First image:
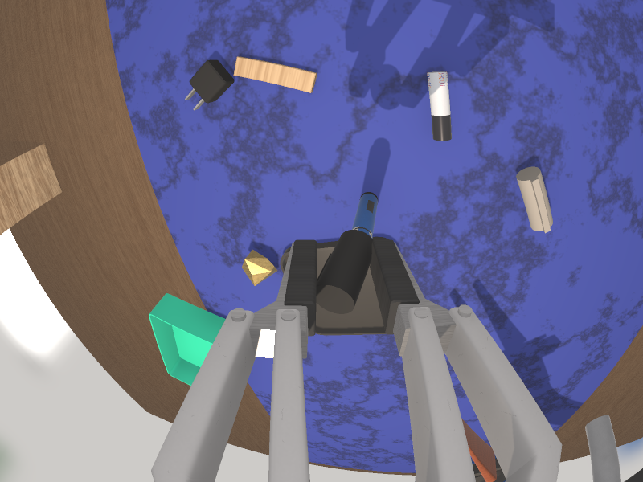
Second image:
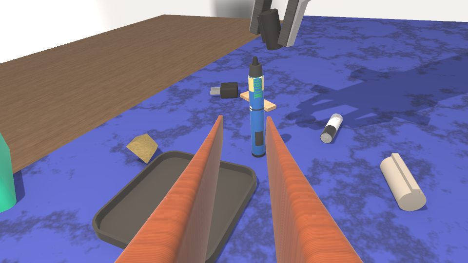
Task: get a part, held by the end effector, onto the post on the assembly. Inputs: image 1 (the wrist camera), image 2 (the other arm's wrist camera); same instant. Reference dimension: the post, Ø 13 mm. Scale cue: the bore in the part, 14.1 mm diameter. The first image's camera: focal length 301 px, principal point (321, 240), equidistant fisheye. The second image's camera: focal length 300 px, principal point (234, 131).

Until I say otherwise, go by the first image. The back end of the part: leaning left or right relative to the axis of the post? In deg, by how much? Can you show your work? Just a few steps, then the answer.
Leading end at (357, 244)
30 mm back along its center line: (336, 292)
If it were straight, that would be at (347, 286)
The difference has a component of 9.1 px left
At about 2.54 px/mm, that's 9.1 / 2.54 = 3.6 mm
Its back end leans asin(3.6 / 30) = 7° that way, so its leading end points right
Answer: 7° left
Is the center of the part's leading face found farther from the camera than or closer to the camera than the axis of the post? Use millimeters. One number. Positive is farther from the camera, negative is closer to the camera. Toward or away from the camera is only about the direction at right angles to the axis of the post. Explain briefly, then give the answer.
The first image: leading end at (357, 244), post at (349, 289)
The second image: leading end at (275, 46), post at (255, 57)
Let g be the gap along the axis, d the offset away from the first image's camera, and s the offset to the right in the first image
s ≈ -1.2 mm
In the first image it looks -21.3 mm out along the axis: 0.68 g + 0.73 d = -21.3
In the second image it looks 8.8 mm out along the axis: 0.95 g - 0.22 d - 0.21 s = 8.8
Solving: g = 1.8 mm, d = -30.9 mm
Answer: -30.9
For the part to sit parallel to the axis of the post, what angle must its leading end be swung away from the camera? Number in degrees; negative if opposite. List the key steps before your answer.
Leading end at (357, 244)
30 mm back along its center line: (336, 292)
If it were straight, that would be at (347, 286)
The difference has a component of 9.0 px farther from the camera
At about 1.85 px/mm, that's 9.0 / 1.85 = 4.9 mm
Its back end leans asin(4.9 / 30) = 9° that way, so its leading end points closer to the camera
Answer: +9
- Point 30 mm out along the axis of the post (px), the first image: (339, 331)
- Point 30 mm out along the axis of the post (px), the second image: (254, 24)
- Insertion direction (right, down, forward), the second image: [0.07, 0.85, 0.52]
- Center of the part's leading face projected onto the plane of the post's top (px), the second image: (275, 48)
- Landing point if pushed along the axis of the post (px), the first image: (357, 241)
